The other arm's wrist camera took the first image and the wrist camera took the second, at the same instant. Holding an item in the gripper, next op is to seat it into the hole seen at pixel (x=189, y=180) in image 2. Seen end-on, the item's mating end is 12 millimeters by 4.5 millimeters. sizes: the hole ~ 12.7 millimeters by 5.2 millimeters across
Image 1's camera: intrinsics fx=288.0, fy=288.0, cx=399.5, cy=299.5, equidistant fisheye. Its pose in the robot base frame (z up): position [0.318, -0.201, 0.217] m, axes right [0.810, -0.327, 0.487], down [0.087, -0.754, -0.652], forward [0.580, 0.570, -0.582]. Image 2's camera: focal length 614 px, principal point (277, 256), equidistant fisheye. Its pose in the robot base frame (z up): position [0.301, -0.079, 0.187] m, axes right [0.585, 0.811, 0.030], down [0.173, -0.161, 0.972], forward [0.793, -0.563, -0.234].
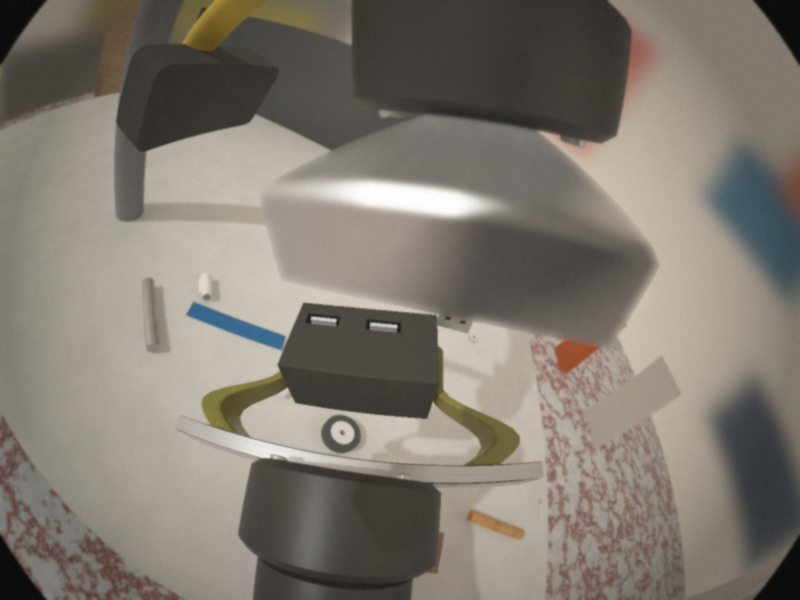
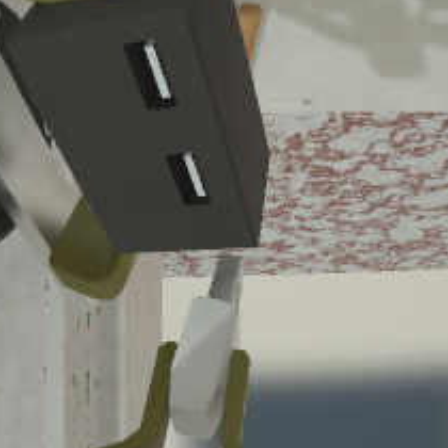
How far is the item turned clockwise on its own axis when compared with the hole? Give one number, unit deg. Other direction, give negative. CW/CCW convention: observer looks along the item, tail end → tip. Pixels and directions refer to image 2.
12.7
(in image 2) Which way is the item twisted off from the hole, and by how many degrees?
Clockwise, 12.7°
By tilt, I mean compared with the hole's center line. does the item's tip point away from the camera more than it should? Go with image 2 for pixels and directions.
no
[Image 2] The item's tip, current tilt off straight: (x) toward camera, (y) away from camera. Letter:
x
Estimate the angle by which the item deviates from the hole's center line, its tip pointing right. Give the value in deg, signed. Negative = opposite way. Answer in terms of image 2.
5.5
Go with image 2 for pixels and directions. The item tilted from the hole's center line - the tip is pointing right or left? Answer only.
Right
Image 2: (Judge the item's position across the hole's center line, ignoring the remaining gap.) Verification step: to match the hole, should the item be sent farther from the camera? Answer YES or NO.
NO
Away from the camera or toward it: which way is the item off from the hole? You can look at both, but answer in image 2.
away
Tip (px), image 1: (453, 325)
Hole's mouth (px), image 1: (383, 325)
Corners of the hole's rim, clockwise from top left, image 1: (366, 318), (401, 322), (400, 332), (364, 329)
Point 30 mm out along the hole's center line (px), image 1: (386, 253)
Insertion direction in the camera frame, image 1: [-0.06, 0.74, 0.67]
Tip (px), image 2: (231, 271)
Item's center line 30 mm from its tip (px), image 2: (194, 407)
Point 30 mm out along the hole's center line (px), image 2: (154, 328)
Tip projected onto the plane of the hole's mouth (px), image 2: (232, 267)
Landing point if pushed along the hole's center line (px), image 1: (452, 327)
